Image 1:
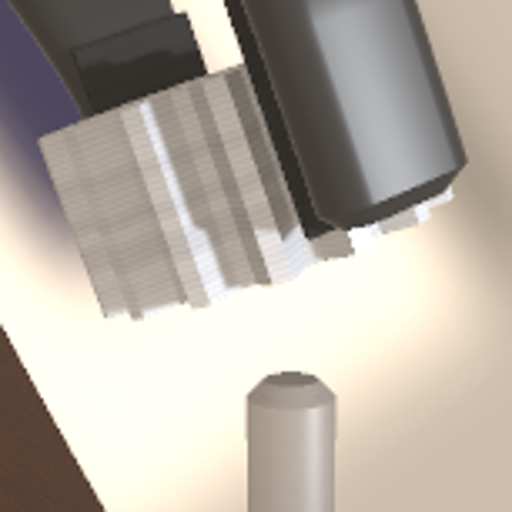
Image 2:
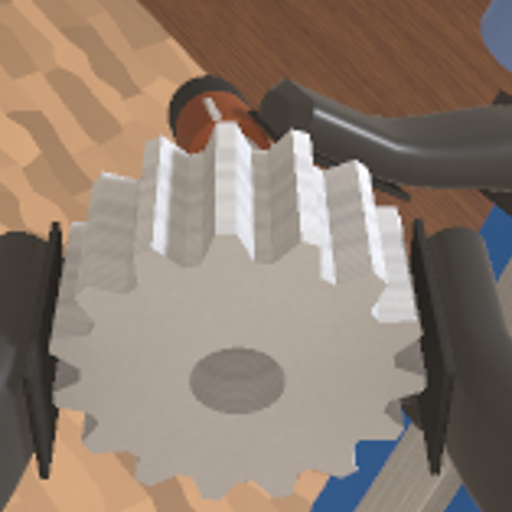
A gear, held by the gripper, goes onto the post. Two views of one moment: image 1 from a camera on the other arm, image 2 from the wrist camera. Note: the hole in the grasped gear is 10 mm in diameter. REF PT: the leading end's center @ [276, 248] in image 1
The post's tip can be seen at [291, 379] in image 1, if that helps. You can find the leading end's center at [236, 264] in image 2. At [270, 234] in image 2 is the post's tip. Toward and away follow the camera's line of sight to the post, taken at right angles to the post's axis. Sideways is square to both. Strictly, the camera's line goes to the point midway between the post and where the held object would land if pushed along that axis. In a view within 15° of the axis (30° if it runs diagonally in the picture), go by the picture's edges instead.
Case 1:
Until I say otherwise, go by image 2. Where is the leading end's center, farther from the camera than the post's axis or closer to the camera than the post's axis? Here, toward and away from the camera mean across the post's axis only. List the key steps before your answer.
Image 2: leading end at [236, 264], post at [270, 234]
Image 1: leading end at [276, 248], post at [291, 379]
Let g be the gap along the axis, d the offset away from image 2's camera, and s the offset to the right in image 2
s ≈ -5.2 mm
In image 2 it looks 1.2 mm out along the axis: 0.41 g + 0.91 d + 0.04 s = 1.2
In image 1 it looks 13.9 mm out along the axis: 0.96 g - 0.22 d - 0.17 s = 13.9
Solving: g = 12.6 mm, d = -4.1 mm
So: Closer

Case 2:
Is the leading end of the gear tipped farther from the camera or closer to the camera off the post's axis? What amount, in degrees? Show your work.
Leading end at [236, 264]
10 mm back along its center line: [237, 321]
If it were straight, that would be at [251, 298]
The difference has a component of 16.3 px farther from the camera
At about 8.12 px/mm, that's 16.3 / 8.12 = 2.0 mm
Its back end leans asin(2.0 / 10) = 12° that way, so its leading end points closer to the camera
So: 12° closer

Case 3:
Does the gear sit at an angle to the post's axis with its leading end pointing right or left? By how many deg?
15° right
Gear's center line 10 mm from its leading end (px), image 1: [245, 159]
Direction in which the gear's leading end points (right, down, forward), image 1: [0.32, 0.91, 0.26]
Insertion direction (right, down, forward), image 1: [0.00, 0.96, 0.27]
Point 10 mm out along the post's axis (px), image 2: [286, 264]
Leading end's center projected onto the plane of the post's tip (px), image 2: [220, 225]
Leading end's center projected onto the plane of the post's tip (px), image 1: [276, 362]

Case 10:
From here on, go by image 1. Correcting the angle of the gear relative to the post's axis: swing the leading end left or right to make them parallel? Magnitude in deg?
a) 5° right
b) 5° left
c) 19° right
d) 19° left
d

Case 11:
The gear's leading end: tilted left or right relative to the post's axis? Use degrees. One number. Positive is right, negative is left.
19
